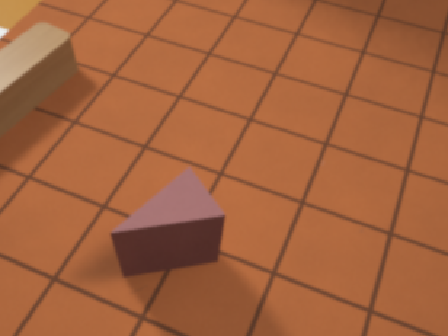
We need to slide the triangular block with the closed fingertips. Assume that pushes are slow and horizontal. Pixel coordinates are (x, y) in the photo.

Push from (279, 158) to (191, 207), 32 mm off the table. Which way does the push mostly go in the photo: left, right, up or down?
left

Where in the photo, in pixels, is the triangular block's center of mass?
(176, 230)

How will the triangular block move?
It slides along with almost no turn.
